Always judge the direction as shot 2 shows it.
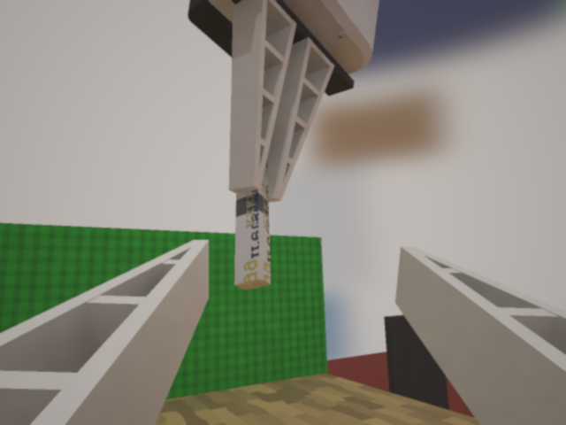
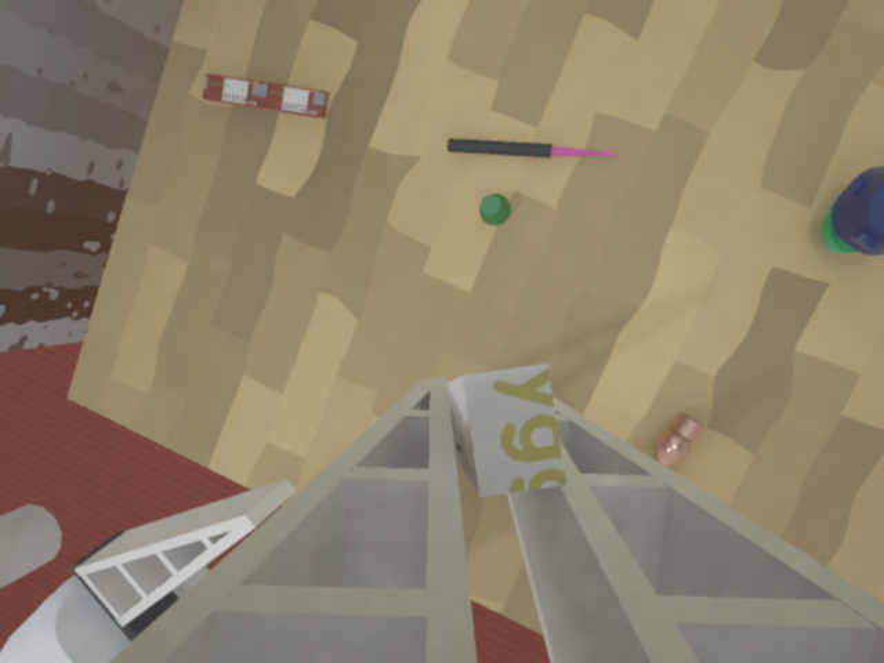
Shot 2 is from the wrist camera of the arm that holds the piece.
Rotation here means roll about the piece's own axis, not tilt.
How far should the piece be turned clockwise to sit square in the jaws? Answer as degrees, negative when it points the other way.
10
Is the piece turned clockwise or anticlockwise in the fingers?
anticlockwise
